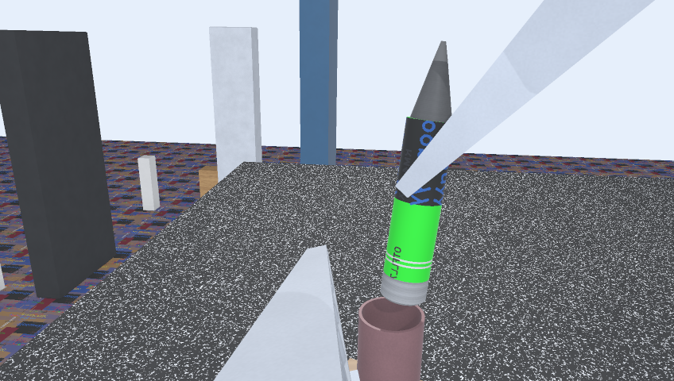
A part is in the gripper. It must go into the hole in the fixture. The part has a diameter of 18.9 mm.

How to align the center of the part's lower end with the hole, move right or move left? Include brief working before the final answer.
Leading end at (402, 296), hole at (391, 313)
Gap along the axis ≈ 9.0 mm
Pushed straight in, it lands at (401, 315)
Its miss has a component of 9.9 px right
Scale that way ≈ 2.4 px/mm
Offset = 9.9 / 2.4 = 4.1 mm
=> Left
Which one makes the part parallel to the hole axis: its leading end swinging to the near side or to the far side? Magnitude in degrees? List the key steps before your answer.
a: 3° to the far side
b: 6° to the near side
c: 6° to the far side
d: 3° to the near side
Leading end at (402, 296)
50 mm back along its center line: (421, 179)
If it were straight, that would be at (409, 181)
The difference has a component of 3.9 px to the far side
At about 0.71 px/mm, that's 3.9 / 0.71 = 5.5 mm
Its tail end leans asin(5.5 / 50) = 6° that way, so its leading end points to the near side
=> c
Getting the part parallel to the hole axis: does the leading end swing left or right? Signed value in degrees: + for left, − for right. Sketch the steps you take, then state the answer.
Leading end at (402, 296)
50 mm back along its center line: (421, 179)
If it were straight, that would be at (409, 181)
The difference has a component of 12.1 px right
At about 2.6 px/mm, that's 12.1 / 2.6 = 4.7 mm
Its tail end leans asin(4.7 / 50) = 5° that way, so its leading end points left
=> -5
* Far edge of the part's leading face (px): (402, 288)
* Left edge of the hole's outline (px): (361, 310)
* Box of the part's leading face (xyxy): [382, 287, 422, 305]
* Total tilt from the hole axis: 8°
